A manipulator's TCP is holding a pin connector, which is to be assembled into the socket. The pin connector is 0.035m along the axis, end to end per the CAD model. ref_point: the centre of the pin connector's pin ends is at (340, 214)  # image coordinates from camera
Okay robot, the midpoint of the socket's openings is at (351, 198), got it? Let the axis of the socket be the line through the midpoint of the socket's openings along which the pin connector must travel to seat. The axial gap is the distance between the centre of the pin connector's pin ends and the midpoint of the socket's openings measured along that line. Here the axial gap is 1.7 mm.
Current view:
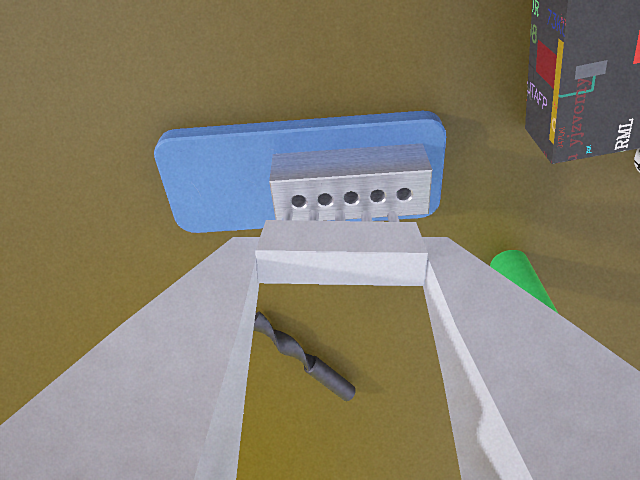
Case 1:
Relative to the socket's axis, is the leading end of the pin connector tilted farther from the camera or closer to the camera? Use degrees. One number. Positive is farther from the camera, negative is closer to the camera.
15
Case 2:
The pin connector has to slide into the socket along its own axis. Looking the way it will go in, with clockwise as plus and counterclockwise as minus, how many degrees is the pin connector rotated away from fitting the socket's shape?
+4°
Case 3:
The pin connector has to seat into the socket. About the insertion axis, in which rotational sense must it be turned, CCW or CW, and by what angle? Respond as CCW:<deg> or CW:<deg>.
CCW:4
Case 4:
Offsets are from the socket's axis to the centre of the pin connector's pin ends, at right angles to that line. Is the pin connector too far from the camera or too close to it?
Too far from the camera, by 4.4 mm.
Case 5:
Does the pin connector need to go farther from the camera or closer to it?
Closer to the camera, by 4.4 mm.
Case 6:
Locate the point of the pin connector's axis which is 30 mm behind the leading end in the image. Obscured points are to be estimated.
(340, 258)
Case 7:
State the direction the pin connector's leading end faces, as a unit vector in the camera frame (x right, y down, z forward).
[0.03, -0.42, 0.91]
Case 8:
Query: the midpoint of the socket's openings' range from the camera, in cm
14.9 cm
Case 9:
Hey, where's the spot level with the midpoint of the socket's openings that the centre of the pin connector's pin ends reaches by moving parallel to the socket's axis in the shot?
(339, 211)
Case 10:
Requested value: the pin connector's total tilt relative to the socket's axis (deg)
15 degrees
